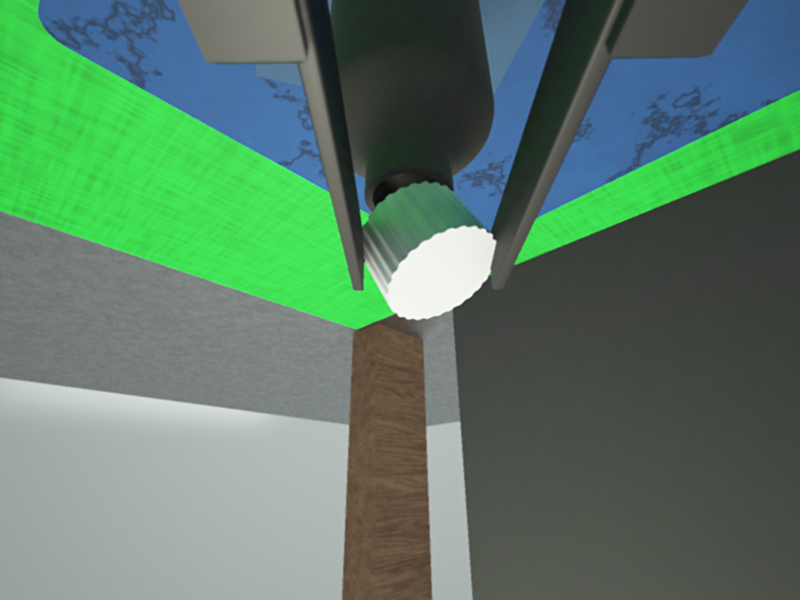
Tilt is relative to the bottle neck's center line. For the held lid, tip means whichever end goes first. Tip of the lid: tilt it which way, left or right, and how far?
24° to the right
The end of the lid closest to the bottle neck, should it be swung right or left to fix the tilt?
It should be swung right.
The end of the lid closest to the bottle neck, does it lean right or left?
It leans left.
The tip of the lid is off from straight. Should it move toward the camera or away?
toward
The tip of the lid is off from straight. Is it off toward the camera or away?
away
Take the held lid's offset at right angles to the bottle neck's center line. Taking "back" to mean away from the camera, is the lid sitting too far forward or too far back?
too far back
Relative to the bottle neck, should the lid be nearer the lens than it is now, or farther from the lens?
Nearer
